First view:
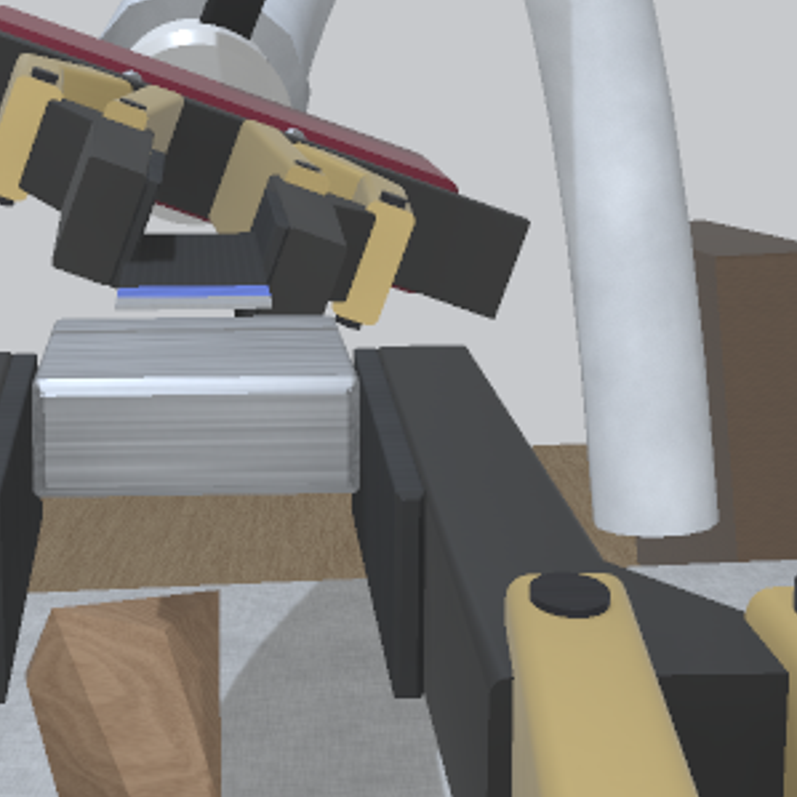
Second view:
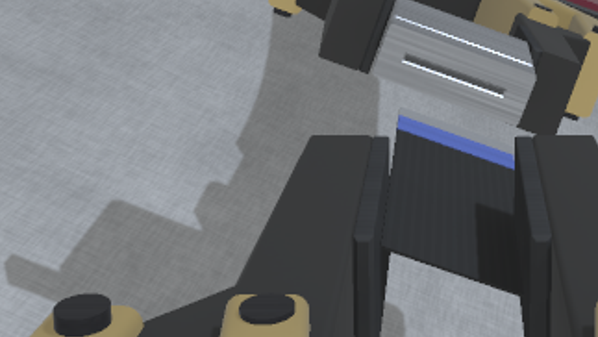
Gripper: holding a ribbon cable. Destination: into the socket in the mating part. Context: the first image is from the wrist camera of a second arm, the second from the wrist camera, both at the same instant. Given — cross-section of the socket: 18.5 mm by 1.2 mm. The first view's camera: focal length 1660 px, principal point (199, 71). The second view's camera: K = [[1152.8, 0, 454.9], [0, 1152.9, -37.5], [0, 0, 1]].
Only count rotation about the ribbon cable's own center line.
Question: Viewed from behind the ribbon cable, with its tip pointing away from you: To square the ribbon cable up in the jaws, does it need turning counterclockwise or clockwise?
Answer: Counterclockwise
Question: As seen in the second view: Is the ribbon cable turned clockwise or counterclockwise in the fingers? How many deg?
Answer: 20.4 degrees clockwise
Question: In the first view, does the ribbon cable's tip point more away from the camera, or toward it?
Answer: Toward
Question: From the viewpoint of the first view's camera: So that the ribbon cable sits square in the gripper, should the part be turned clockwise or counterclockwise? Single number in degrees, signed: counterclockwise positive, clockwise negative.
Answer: -20.4
